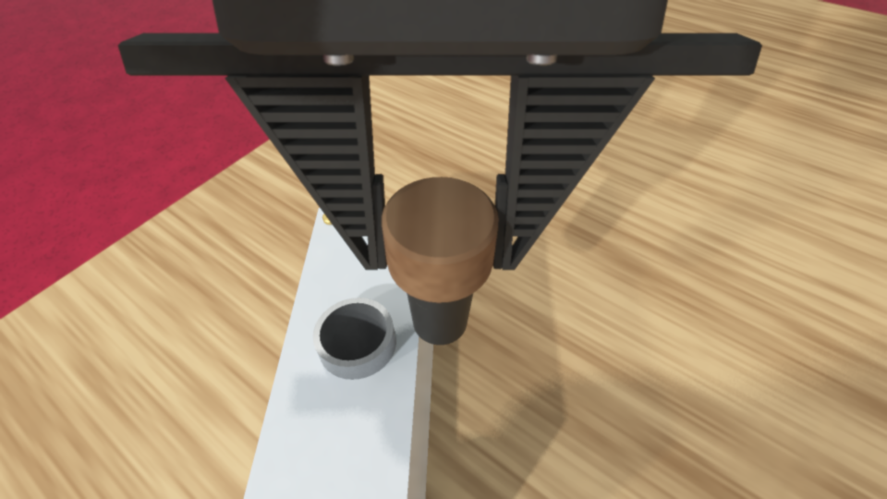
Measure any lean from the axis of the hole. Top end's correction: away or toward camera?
away
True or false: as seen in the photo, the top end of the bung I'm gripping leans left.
False
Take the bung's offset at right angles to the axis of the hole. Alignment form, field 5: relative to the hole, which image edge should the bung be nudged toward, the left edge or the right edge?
Left edge
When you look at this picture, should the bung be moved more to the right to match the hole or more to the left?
left
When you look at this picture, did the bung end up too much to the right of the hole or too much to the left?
right
